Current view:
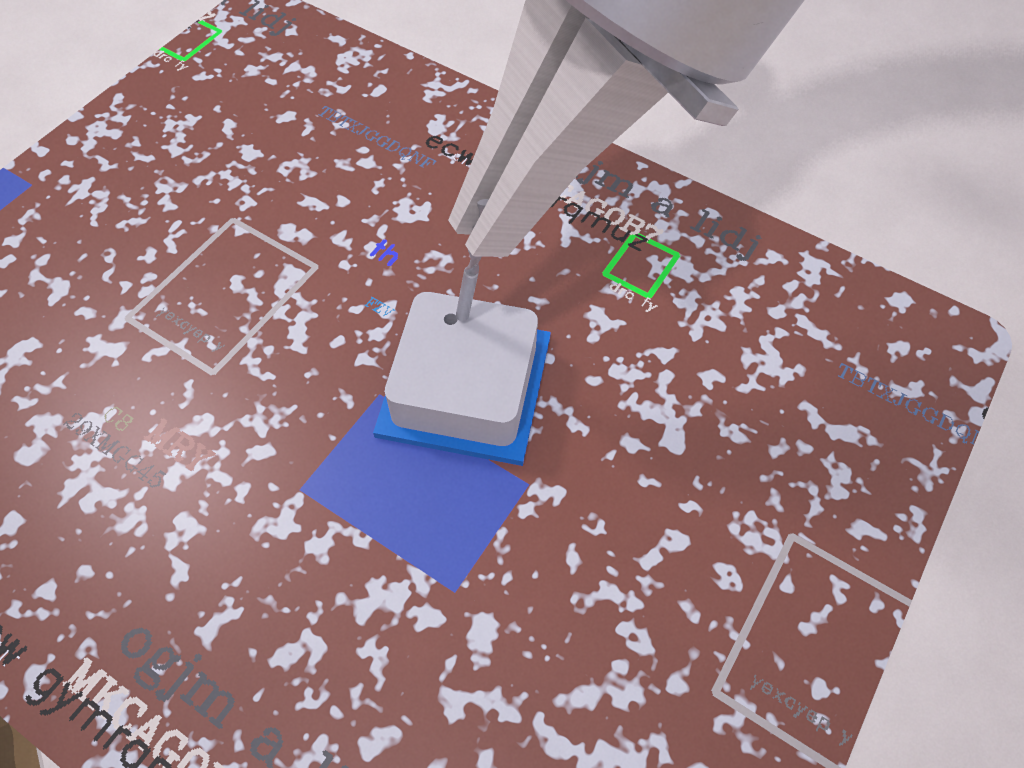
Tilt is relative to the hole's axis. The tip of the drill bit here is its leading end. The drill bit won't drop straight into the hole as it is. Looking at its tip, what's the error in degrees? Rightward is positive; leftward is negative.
-7°
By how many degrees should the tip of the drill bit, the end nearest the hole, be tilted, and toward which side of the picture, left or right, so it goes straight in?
7° to the right
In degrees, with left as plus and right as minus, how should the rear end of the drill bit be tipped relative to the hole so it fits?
+7°
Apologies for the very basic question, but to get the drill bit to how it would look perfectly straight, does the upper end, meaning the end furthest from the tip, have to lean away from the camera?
Yes
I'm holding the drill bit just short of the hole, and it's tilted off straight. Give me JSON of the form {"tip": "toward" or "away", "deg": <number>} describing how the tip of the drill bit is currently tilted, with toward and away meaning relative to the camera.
{"tip": "away", "deg": 6}
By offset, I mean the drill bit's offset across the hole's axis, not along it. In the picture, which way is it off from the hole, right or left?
right
